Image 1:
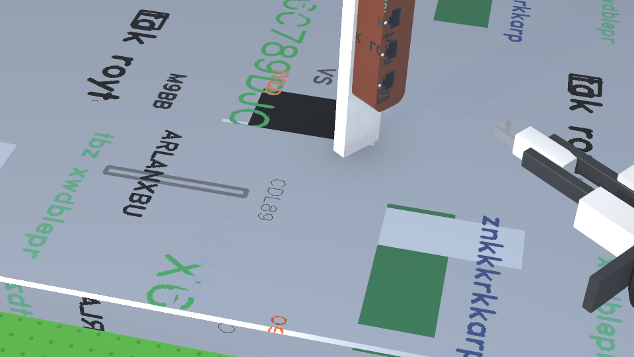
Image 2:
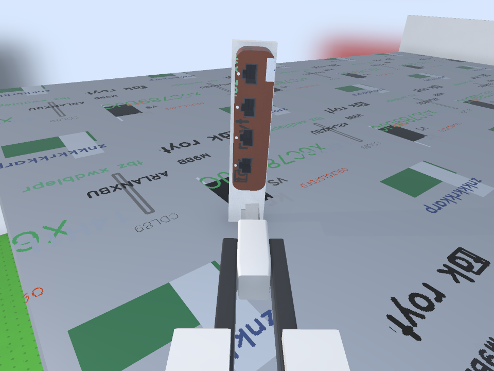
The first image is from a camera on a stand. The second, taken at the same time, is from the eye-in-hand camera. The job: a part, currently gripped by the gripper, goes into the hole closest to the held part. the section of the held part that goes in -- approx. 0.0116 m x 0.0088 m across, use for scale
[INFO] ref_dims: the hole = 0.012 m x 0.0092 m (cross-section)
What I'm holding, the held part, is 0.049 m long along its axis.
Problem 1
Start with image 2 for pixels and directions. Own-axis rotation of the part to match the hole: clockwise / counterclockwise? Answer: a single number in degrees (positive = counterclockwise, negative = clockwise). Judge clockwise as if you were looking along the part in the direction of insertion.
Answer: -2

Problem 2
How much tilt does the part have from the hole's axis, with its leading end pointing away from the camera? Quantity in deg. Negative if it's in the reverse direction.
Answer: 0

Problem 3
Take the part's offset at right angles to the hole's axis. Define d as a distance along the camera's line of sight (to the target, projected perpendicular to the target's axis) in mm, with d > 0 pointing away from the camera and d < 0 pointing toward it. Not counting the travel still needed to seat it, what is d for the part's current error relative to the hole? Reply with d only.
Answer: 5.3

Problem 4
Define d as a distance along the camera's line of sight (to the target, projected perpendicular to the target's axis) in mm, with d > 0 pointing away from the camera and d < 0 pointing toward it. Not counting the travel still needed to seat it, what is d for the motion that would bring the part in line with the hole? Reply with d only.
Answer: -5.3

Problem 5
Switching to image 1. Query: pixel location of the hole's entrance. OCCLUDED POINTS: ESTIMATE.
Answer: [392, 50]

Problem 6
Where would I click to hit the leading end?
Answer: [501, 126]

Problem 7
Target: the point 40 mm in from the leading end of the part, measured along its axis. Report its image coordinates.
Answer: [555, 162]

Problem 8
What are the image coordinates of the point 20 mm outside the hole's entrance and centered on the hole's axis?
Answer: [415, 64]

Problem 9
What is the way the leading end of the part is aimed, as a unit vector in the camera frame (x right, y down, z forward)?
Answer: [-0.64, -0.51, 0.57]

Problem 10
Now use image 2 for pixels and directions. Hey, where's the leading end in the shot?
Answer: [251, 213]

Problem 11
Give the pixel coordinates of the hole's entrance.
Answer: [248, 138]

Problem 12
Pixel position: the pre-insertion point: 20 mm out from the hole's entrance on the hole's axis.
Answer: [248, 148]

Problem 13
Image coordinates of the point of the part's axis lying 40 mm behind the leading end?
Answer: [253, 270]

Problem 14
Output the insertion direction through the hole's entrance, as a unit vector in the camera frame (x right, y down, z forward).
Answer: [-0.02, -0.49, 0.87]

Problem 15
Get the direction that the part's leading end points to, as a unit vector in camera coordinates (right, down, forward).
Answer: [0.00, -0.49, 0.87]

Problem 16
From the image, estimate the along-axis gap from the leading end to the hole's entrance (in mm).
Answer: 89.0 mm

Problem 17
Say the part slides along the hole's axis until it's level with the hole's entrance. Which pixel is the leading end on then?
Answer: [248, 144]

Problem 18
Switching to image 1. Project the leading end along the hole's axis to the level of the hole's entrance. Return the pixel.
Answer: [392, 57]

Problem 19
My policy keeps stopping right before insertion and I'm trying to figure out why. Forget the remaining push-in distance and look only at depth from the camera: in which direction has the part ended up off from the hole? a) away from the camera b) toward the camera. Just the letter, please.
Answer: a
